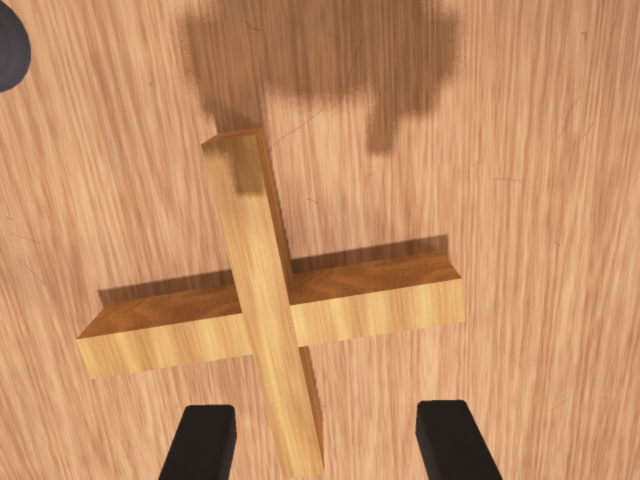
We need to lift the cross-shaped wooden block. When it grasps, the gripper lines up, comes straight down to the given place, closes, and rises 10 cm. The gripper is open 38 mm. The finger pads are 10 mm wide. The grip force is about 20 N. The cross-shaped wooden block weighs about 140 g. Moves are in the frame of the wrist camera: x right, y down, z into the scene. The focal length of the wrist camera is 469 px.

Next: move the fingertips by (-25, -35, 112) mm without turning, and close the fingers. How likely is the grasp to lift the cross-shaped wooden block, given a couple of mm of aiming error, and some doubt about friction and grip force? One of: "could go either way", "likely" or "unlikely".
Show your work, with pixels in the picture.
Open fingertips: (225, 247) and (309, 246)
Their height above the table: 16 mm
Way in: clear.
The fingers overlap it by 18 mm from their tips.
Width at the pads: 21 mm
Once gripped, the pads press on it about 5° from head-on.
Weight: about 140 g
Center of mass: (273, 311), 33 mm horizontally from the middle of where it's gripped
The pads can hold that.
Answer: likely
